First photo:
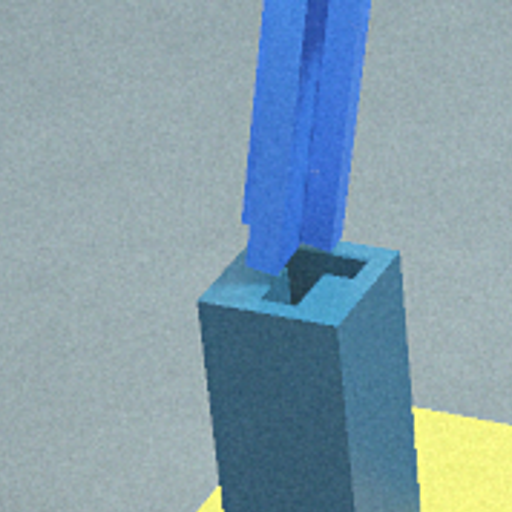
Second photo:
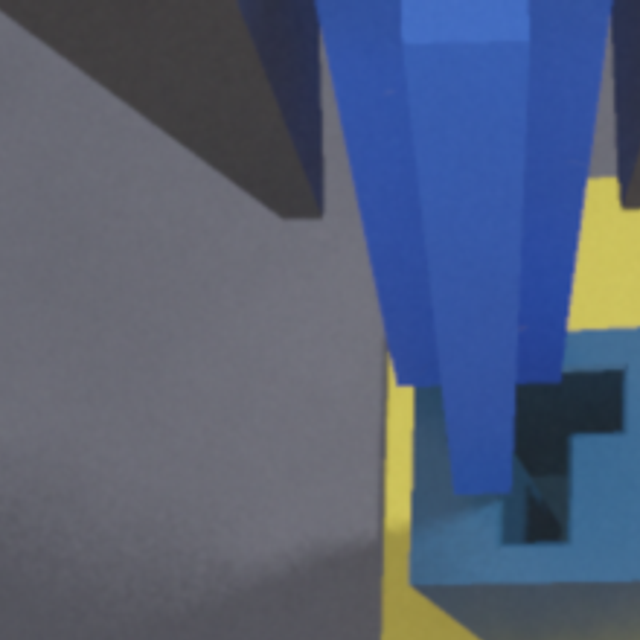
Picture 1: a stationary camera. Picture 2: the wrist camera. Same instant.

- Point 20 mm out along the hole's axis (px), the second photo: (498, 395)
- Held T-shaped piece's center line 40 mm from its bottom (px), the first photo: (299, 60)
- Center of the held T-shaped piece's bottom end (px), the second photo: (479, 412)
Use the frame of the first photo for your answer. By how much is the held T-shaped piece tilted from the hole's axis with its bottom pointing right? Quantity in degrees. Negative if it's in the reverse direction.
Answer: -10
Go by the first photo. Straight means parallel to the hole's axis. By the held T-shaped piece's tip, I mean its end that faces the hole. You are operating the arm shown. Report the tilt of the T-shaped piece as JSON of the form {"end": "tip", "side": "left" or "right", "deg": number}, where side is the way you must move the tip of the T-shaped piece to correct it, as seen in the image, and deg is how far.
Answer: {"end": "tip", "side": "right", "deg": 10}
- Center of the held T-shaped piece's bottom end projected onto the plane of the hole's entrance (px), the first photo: (281, 259)
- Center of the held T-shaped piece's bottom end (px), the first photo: (279, 246)
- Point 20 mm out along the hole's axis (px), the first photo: (289, 179)
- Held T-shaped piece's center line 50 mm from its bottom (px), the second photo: (471, 196)
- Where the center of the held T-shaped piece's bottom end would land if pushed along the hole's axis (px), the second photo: (485, 420)
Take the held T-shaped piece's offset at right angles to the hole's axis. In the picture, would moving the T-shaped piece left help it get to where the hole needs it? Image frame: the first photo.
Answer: No
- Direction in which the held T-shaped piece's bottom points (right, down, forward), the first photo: [-0.18, 0.74, 0.65]
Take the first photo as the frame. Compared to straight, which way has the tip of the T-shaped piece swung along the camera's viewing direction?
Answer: Away from the camera
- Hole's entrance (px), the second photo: (535, 456)
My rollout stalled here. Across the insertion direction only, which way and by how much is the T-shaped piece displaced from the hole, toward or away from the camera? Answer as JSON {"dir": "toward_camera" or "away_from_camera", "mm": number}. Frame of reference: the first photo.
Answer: {"dir": "away_from_camera", "mm": 6.3}
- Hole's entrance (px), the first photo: (299, 275)
